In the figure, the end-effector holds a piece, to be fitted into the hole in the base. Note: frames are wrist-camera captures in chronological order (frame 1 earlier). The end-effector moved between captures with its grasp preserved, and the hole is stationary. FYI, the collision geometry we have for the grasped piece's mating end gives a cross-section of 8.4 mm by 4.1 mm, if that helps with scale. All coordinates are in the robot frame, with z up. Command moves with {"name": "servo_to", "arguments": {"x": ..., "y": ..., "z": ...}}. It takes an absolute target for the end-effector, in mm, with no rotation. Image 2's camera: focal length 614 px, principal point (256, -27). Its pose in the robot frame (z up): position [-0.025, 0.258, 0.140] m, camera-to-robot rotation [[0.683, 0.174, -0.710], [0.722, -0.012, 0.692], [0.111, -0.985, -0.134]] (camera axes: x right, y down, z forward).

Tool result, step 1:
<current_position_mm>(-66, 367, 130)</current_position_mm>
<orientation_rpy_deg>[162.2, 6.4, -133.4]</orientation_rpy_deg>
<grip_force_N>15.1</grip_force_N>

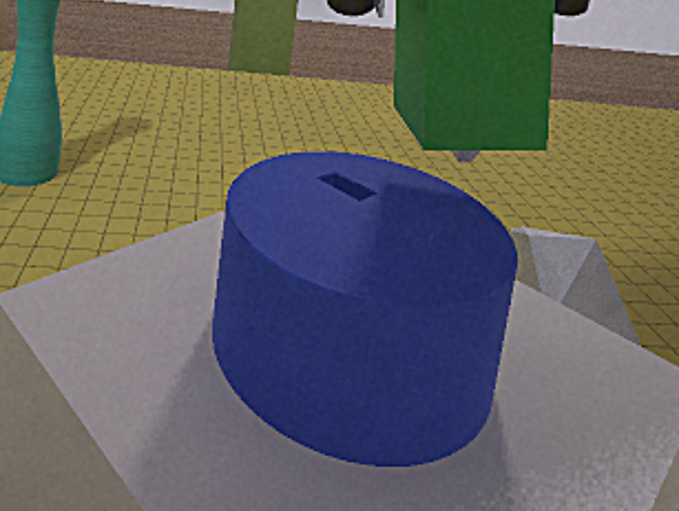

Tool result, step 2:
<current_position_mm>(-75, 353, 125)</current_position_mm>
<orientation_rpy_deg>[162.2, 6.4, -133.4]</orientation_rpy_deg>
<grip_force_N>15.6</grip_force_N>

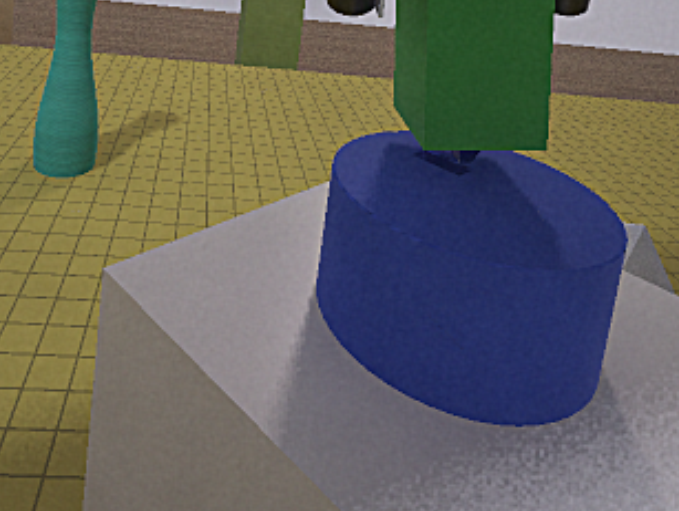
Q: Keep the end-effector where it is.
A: {"name": "servo_to", "arguments": {"x": -75, "y": 353, "z": 125}}

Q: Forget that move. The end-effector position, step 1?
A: (-66, 367, 130)

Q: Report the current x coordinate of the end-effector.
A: -75 mm
